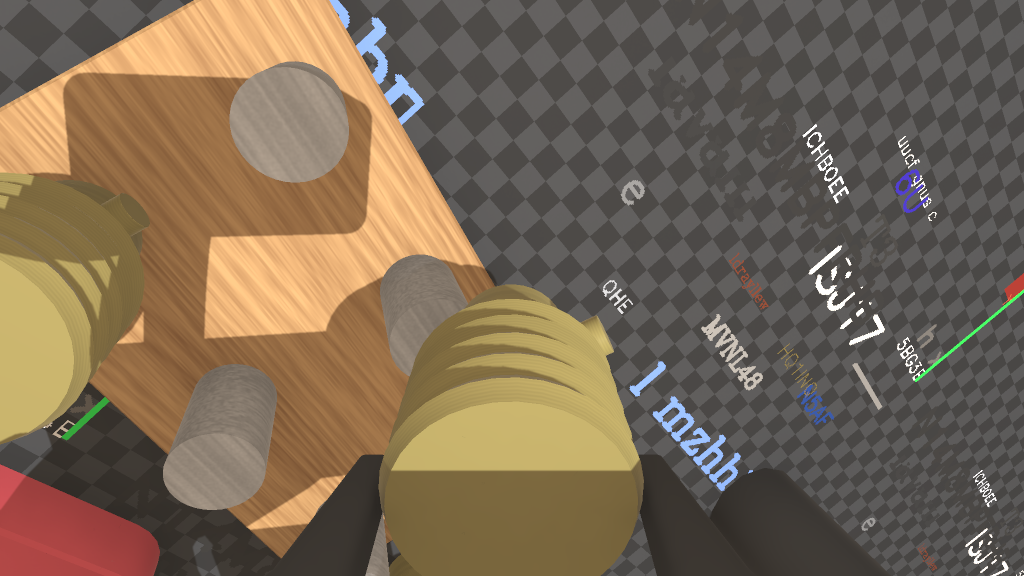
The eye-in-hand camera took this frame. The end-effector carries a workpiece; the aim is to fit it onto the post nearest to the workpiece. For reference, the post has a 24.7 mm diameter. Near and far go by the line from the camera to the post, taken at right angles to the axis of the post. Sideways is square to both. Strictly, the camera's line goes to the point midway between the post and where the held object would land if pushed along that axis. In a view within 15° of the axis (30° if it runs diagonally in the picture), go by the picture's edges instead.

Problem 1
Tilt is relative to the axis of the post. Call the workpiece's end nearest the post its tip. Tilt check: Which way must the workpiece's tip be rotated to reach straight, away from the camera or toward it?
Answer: The tip must be rotated 7° toward the camera.
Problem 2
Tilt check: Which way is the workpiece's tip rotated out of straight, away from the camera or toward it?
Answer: The tip is rotated 7° away from the camera.
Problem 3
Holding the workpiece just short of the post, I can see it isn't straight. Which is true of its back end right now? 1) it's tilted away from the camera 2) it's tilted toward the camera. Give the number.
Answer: 2
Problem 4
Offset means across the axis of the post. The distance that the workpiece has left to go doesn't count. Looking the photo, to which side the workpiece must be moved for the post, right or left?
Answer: Left
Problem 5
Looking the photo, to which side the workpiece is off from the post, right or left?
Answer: Right
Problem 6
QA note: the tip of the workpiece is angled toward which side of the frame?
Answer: Right
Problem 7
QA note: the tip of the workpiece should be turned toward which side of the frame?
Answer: Left
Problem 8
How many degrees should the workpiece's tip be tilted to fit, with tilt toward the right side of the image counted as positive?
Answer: -14°
